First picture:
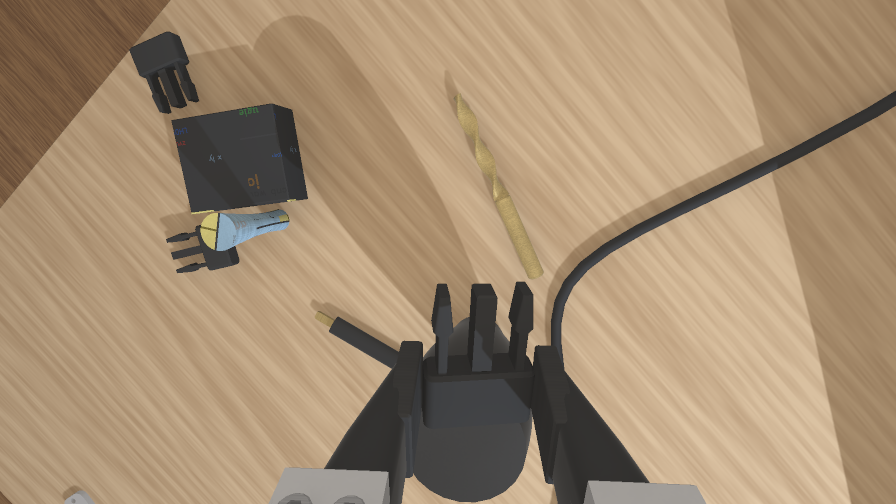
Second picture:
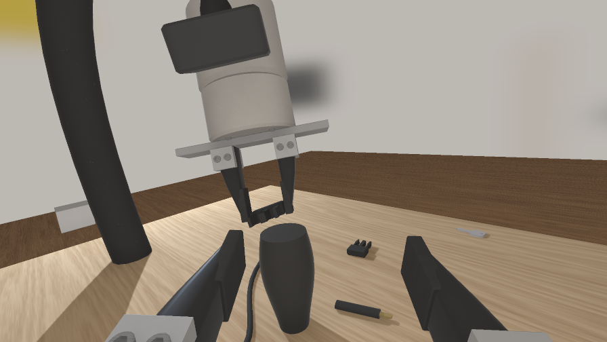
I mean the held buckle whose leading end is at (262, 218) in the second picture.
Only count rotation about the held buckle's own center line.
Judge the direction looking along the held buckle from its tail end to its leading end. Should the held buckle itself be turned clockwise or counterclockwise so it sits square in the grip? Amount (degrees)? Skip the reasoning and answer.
Counterclockwise, 9.4°
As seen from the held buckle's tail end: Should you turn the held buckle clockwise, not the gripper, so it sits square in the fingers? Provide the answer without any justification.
No
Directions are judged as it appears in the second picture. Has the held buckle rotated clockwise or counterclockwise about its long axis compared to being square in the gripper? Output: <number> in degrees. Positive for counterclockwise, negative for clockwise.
9.4
